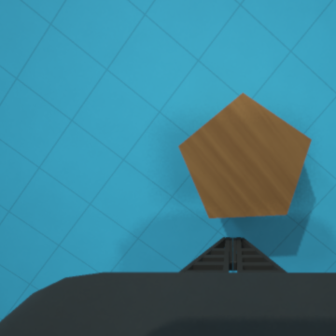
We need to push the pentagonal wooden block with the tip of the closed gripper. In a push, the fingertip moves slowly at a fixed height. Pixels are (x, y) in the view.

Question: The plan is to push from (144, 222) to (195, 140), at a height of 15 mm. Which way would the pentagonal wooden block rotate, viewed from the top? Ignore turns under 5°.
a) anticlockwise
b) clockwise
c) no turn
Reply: b

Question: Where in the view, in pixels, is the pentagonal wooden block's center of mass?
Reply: (244, 158)
